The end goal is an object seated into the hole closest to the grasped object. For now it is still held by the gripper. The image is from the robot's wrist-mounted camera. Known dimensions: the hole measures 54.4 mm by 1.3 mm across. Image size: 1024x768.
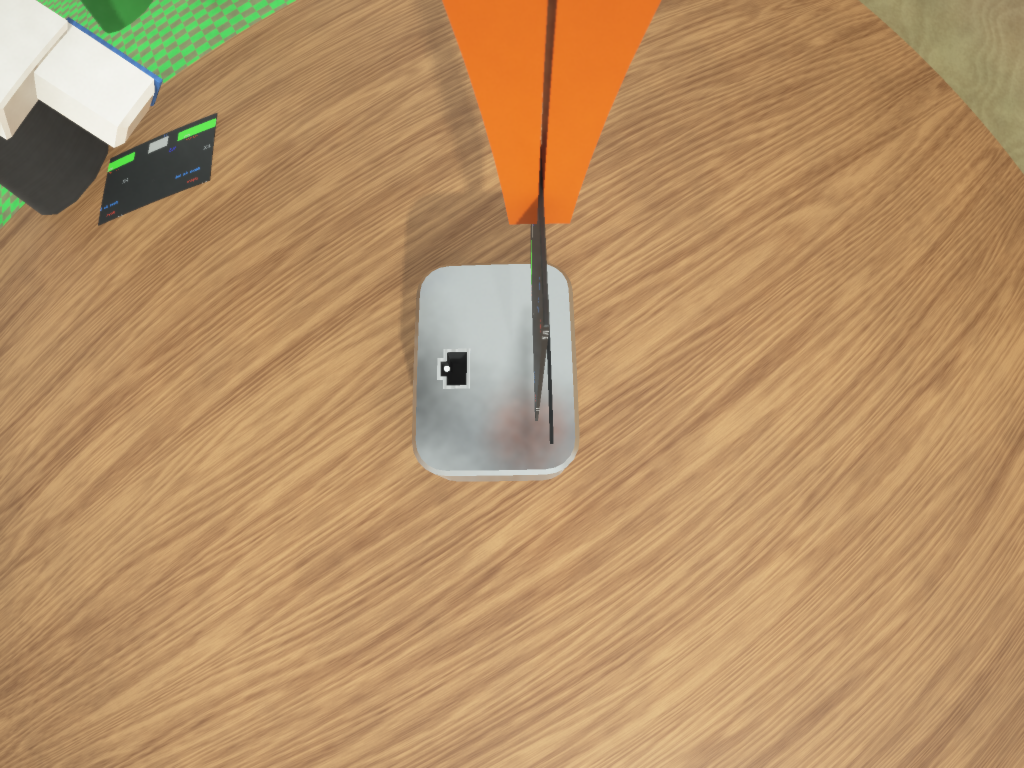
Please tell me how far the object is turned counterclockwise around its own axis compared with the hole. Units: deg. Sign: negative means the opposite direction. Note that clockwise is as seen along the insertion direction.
0
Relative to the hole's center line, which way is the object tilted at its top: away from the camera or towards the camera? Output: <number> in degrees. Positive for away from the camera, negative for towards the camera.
0
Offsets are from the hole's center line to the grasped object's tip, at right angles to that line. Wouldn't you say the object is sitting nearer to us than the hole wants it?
No
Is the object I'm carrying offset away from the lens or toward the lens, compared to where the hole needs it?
It's offset away from the lens.
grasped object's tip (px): [534, 335]
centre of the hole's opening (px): [549, 366]
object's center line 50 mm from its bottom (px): [536, 266]
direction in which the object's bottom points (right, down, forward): [0.03, 0.23, 0.97]
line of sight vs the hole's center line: 15°
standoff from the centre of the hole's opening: 21.5 mm
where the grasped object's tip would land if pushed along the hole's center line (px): [533, 355]
